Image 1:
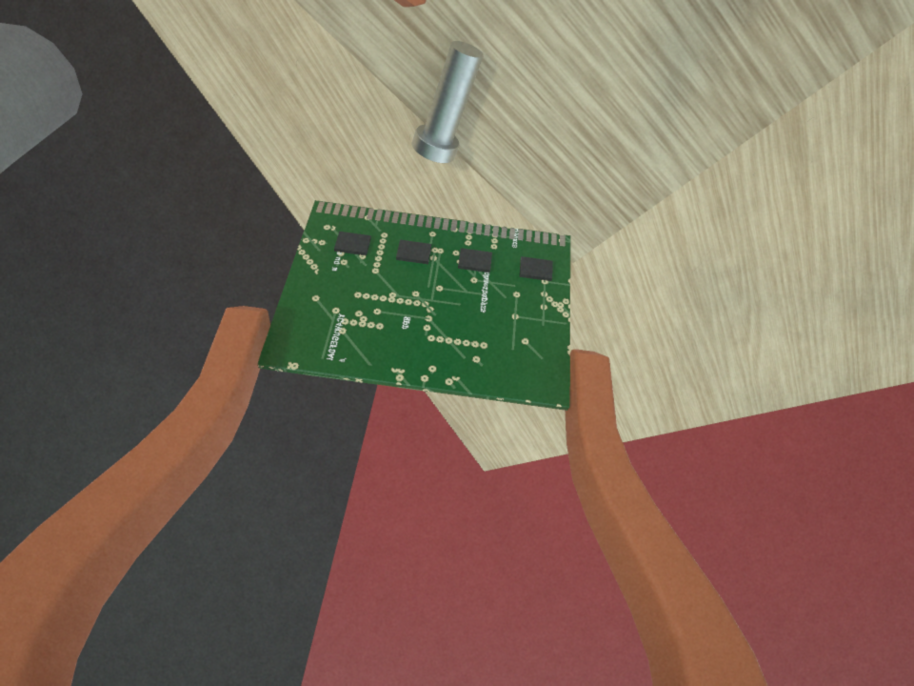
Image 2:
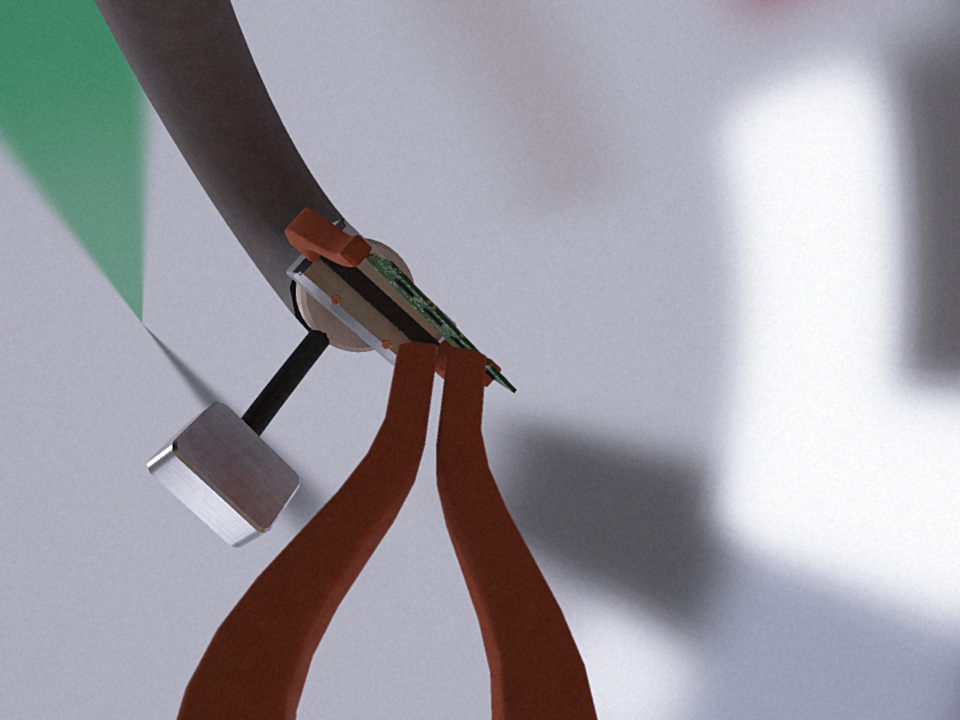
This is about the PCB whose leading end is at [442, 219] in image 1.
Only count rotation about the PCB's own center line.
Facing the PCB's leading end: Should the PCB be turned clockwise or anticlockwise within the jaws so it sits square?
Anticlockwise
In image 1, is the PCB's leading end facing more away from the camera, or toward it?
Away
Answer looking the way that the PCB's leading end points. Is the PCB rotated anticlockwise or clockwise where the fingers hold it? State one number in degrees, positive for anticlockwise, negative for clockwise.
2
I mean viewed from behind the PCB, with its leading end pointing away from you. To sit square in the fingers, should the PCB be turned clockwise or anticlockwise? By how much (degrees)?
2 deg clockwise
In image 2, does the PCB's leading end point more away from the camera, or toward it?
Toward
